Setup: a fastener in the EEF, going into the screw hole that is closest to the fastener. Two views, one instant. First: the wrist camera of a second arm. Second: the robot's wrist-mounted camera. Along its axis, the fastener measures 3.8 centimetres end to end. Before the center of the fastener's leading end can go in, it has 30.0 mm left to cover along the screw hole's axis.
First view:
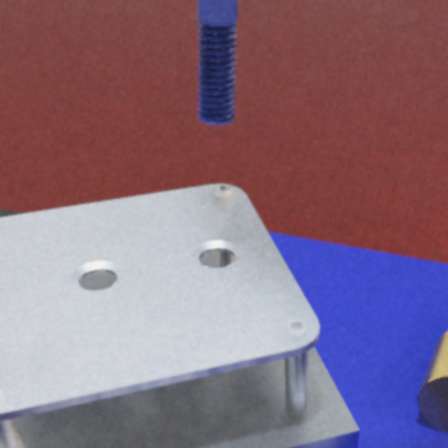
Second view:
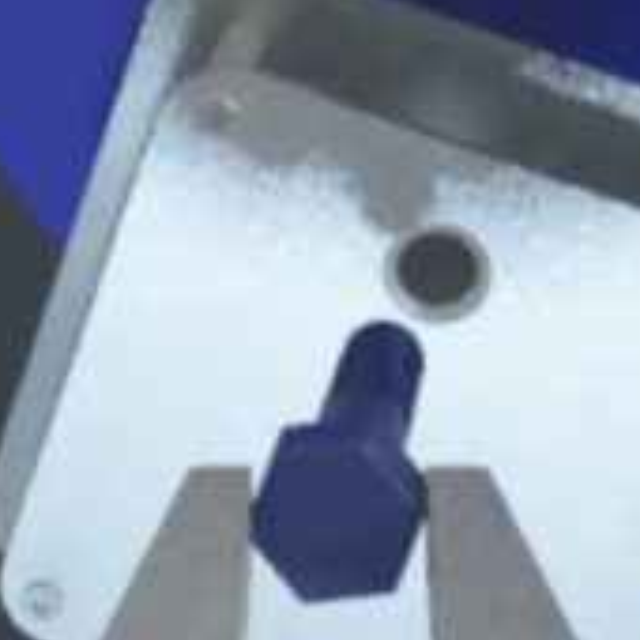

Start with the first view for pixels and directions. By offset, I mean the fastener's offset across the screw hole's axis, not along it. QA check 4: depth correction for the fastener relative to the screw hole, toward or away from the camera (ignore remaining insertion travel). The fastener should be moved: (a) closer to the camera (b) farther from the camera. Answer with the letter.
a
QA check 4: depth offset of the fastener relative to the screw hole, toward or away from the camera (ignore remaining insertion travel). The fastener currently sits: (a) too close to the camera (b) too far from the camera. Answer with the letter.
b
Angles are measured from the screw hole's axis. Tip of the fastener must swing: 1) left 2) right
2
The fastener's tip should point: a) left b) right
b
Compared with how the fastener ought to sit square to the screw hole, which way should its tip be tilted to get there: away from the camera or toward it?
Away from the camera
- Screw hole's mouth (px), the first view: x=216, y=254
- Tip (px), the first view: x=216, y=119
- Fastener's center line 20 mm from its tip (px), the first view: x=217, y=16
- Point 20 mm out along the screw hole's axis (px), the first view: x=210, y=176
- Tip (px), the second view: x=383, y=358
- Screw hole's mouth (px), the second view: x=436, y=274
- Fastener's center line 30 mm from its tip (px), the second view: x=346, y=483
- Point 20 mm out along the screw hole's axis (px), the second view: x=431, y=360
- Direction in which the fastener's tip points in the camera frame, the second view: [0.12, -0.12, 0.99]
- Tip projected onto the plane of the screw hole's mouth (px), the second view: x=398, y=229
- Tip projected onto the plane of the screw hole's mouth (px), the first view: x=224, y=239
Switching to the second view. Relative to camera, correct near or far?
Far
